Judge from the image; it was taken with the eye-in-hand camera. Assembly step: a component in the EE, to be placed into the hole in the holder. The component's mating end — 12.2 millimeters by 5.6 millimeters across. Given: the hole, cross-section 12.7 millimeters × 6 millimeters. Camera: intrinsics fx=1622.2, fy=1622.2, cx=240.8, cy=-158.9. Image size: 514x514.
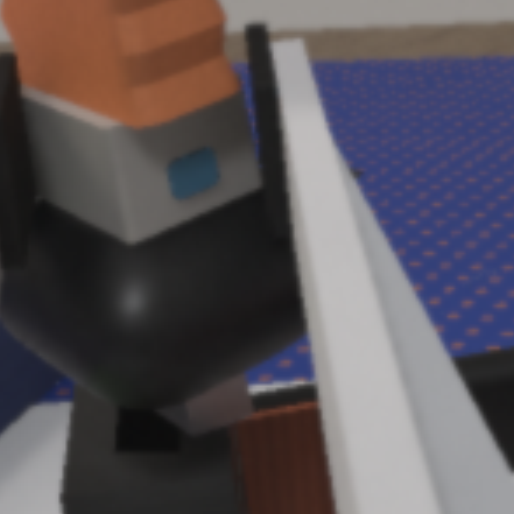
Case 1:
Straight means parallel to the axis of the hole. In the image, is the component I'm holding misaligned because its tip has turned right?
Yes

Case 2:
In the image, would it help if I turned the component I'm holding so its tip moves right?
No

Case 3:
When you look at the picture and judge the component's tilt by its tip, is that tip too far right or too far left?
The tip is too far right.

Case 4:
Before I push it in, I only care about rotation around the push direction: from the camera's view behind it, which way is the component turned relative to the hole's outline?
Counterclockwise

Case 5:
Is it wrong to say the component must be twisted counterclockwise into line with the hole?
Yes

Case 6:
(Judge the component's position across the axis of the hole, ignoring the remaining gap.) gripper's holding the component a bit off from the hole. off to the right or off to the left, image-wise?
to the right

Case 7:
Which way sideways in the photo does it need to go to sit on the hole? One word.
left

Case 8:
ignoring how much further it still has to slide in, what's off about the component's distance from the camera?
it's too close

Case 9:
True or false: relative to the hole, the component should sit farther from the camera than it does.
True
